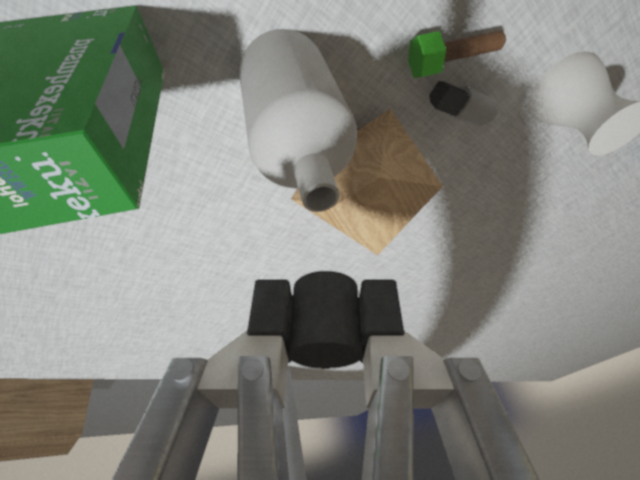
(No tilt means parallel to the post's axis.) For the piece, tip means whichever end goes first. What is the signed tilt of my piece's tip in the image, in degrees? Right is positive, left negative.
12°
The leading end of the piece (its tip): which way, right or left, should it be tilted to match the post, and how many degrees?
Left, 12°
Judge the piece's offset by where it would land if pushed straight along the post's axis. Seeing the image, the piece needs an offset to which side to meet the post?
The right
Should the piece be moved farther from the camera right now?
No
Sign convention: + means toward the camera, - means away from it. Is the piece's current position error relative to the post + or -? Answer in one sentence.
The error is -.
